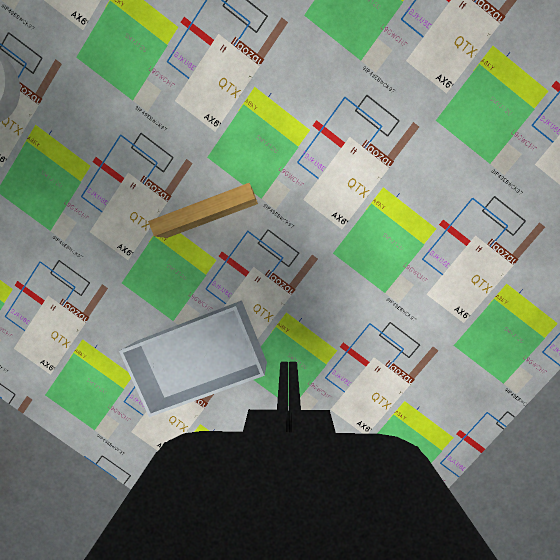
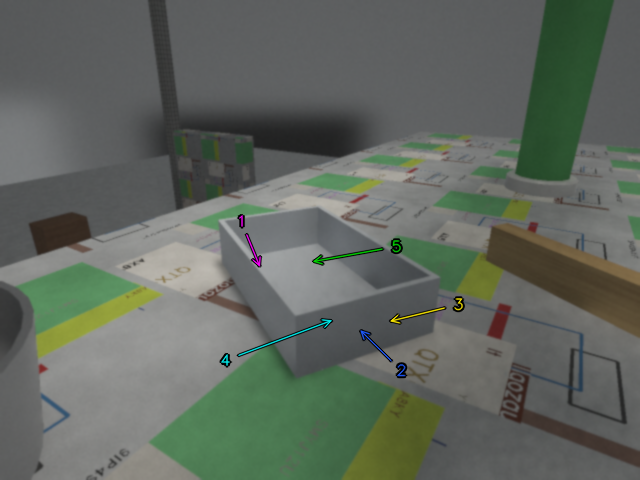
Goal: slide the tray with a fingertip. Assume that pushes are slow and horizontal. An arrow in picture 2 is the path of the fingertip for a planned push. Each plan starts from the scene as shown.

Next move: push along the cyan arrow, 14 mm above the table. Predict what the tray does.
It slides, and turns counterclockwise by about 20° (seen from above).

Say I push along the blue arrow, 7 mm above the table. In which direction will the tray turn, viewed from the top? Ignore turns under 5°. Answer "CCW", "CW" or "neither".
neither
